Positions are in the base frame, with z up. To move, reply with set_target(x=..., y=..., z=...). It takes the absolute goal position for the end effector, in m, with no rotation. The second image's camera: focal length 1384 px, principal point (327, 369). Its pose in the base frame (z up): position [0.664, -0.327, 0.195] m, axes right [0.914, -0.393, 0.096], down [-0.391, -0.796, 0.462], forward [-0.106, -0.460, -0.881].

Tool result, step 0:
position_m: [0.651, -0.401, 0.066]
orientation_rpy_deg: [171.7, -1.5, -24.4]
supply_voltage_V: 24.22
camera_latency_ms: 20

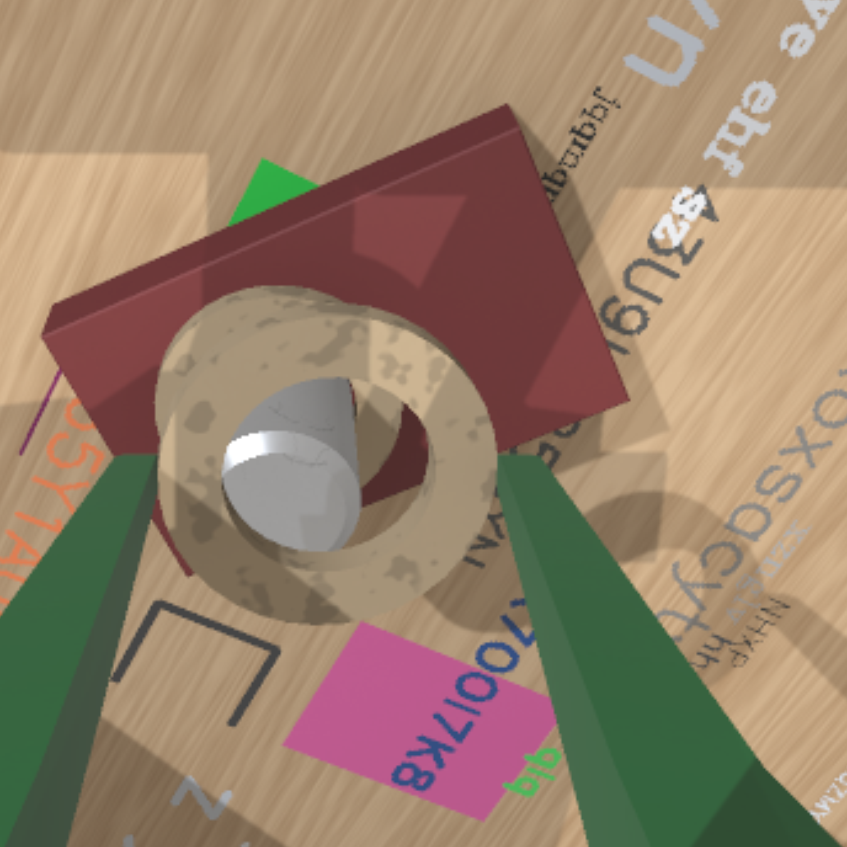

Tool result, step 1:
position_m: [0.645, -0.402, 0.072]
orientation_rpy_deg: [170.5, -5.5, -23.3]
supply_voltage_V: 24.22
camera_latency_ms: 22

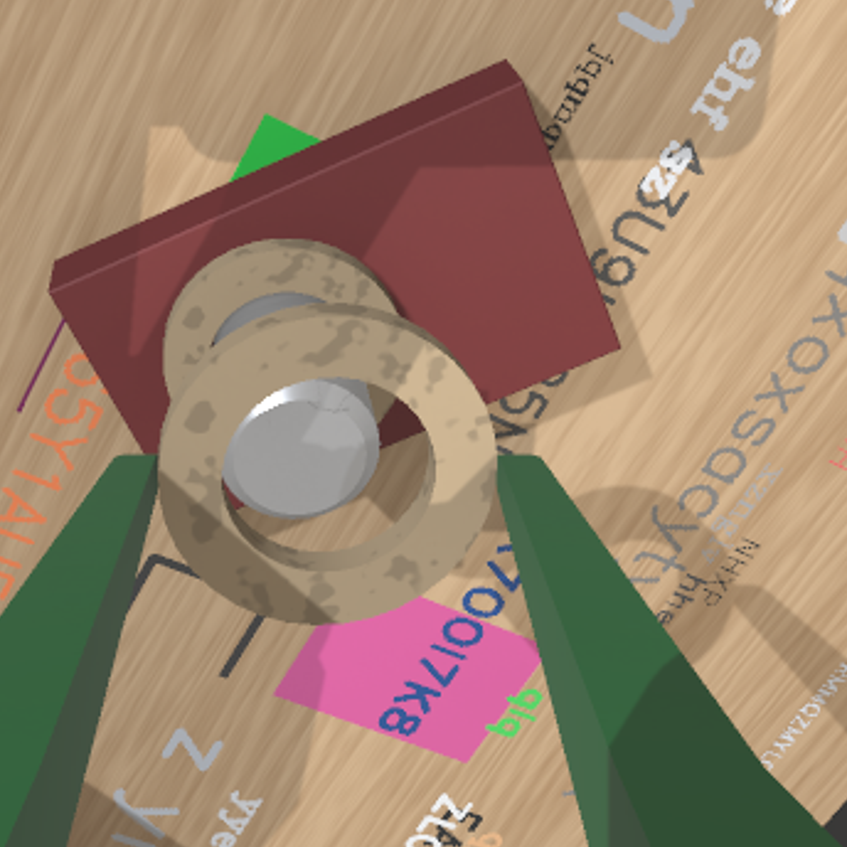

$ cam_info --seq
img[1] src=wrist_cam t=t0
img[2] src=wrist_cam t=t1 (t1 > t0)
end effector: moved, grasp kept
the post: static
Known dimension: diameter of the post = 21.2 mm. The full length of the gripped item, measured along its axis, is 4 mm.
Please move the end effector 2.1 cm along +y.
set_target(x=0.645, y=-0.381, z=0.072)
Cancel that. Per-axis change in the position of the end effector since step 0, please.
[-0.006, -0.001, 0.006]
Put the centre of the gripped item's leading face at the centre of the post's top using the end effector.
set_target(x=0.638, y=-0.416, z=0.046)
